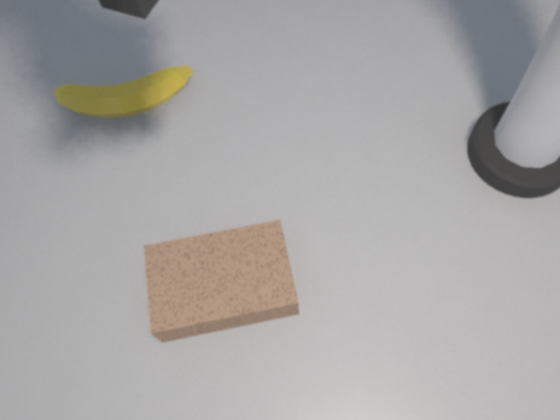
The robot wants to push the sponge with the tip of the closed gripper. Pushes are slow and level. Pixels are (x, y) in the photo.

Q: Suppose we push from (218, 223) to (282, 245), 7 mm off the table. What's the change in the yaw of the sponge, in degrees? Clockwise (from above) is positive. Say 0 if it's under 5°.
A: 20
